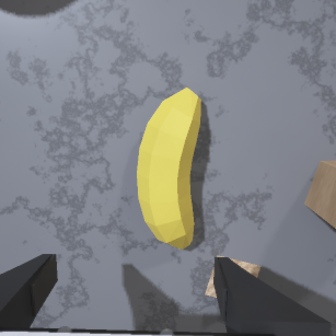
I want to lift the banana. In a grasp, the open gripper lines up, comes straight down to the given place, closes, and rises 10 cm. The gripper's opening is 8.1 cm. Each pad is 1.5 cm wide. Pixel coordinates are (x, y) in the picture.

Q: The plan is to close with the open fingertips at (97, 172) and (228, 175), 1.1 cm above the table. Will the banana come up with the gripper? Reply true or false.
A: true
